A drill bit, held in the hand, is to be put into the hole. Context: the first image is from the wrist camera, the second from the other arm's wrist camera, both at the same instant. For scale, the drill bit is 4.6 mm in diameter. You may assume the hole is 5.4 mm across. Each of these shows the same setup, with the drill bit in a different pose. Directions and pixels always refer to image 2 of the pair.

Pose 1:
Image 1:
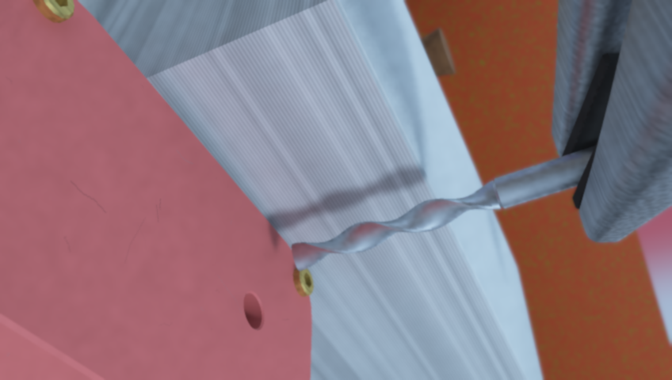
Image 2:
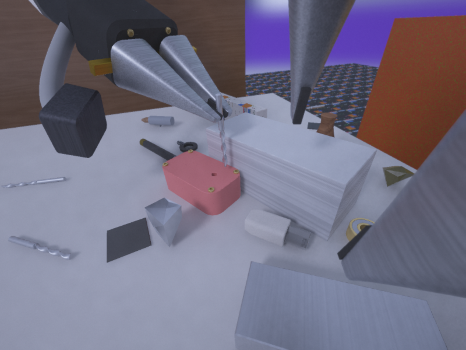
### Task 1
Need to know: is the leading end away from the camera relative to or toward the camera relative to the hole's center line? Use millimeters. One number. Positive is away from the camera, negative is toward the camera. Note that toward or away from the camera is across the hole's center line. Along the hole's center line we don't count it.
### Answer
4.9
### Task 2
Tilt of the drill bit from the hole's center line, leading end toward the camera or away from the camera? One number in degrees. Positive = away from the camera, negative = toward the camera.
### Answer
-1
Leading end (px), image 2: (225, 165)
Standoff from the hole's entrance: 4.6 mm

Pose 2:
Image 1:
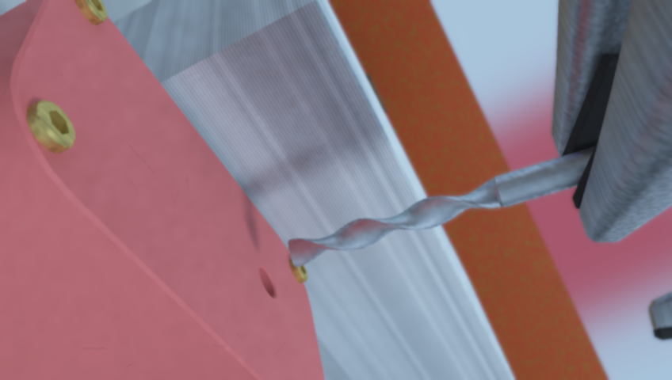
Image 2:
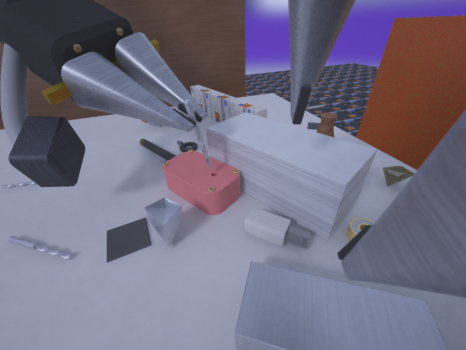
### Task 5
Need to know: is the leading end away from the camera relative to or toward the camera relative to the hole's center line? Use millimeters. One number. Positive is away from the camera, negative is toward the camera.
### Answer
2.5
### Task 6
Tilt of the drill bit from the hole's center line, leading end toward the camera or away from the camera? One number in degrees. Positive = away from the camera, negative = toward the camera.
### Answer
8
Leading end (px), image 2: (210, 166)
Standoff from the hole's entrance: 6.6 mm

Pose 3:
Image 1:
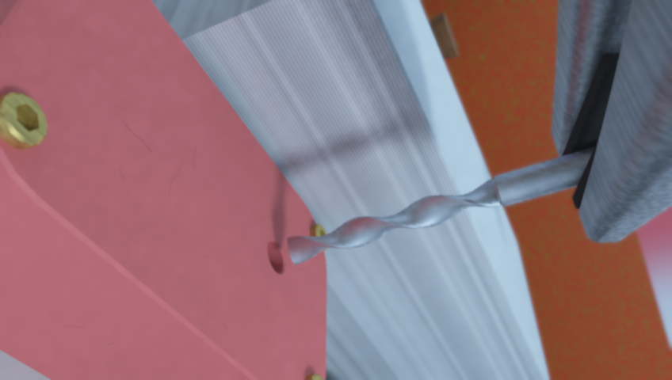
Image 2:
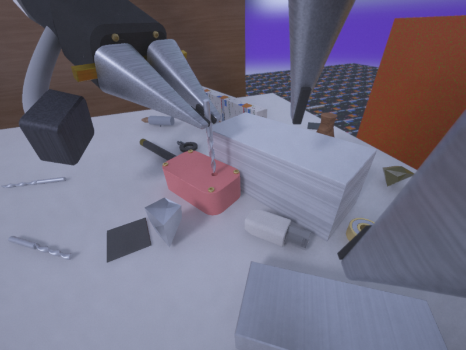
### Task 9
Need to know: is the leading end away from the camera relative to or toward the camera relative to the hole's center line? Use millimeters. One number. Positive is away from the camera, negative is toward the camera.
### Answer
0.2
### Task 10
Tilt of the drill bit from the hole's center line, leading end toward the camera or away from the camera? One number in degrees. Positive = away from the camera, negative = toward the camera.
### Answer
0
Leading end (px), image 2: (213, 171)
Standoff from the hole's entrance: 2.9 mm

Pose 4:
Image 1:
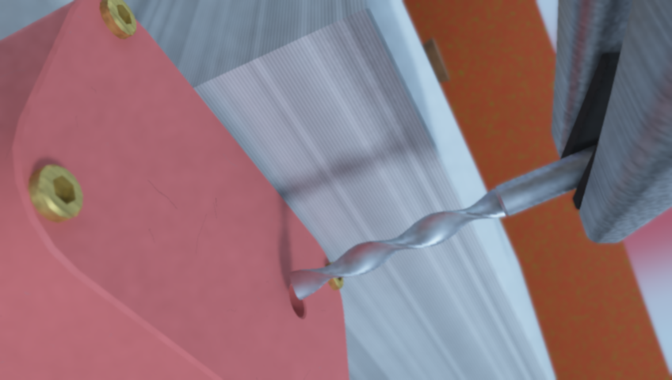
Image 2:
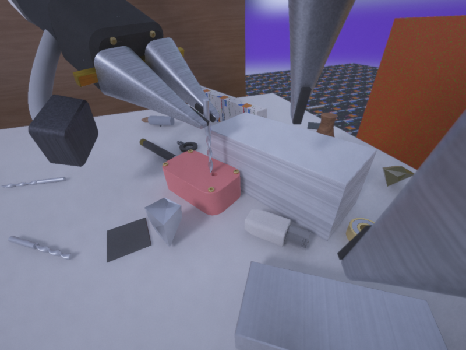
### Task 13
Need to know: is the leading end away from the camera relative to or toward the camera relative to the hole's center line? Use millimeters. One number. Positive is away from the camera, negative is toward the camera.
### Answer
2.9
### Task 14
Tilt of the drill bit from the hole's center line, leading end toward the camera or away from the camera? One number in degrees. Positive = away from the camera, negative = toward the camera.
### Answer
-3
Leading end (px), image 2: (210, 171)
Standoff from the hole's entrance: 1.6 mm

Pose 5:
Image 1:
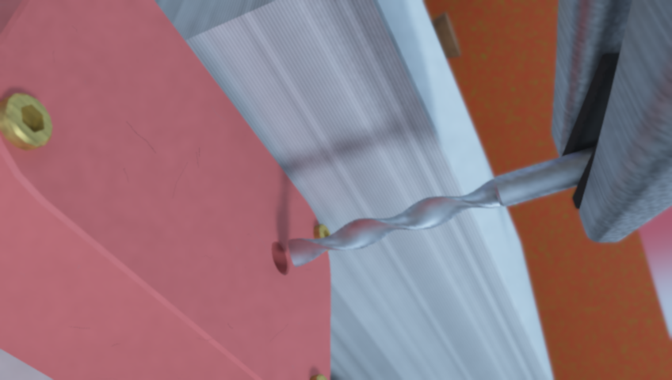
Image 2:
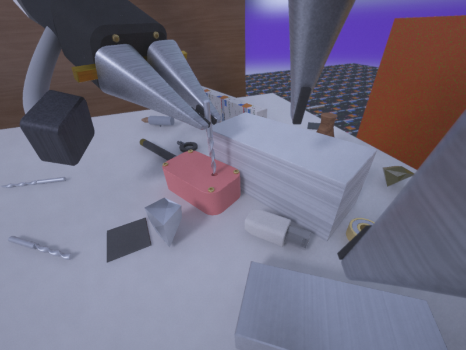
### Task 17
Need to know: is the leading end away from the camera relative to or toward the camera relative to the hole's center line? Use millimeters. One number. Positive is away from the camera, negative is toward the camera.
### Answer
0.0
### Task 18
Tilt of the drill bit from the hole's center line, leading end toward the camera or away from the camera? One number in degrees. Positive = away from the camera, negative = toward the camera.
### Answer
0
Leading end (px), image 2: (214, 172)
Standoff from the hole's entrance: 2.2 mm
